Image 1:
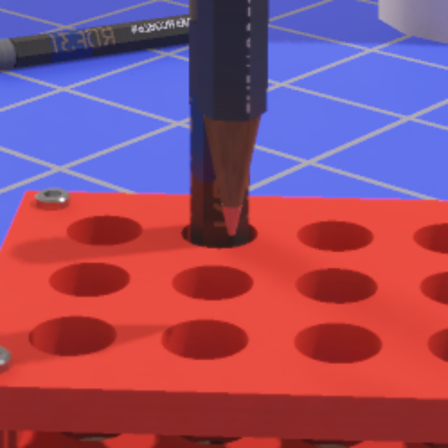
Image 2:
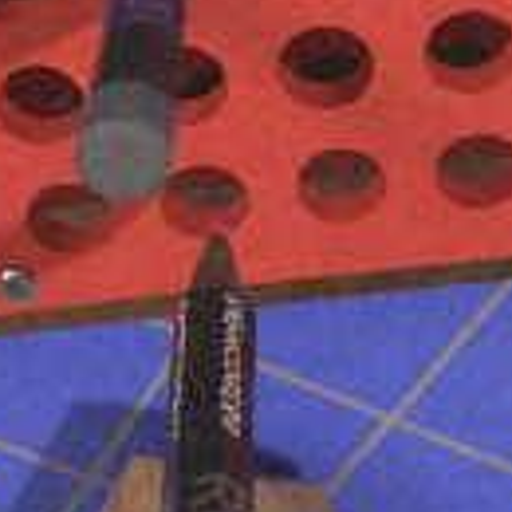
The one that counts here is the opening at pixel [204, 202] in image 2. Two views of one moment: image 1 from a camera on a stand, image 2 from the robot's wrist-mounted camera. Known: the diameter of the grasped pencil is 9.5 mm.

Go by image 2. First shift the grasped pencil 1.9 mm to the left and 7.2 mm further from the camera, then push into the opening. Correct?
Yes. It's already straight, so go ahead.
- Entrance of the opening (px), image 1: (204, 339)
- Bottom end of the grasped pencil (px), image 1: (231, 234)
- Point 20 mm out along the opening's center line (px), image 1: (204, 207)
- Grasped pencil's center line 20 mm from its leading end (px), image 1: (232, 99)
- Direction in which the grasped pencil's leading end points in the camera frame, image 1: [0.00, 0.93, 0.37]
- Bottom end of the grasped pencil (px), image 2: (218, 219)
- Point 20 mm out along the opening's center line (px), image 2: (198, 297)
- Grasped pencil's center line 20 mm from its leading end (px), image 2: (214, 325)
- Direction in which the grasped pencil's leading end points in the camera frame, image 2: [-0.03, -0.70, 0.71]
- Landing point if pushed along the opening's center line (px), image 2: (221, 159)
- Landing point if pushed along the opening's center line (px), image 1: (231, 318)

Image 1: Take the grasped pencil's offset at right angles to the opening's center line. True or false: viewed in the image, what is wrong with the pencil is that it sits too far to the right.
True

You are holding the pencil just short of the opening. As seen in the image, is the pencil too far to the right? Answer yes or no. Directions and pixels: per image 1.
Yes
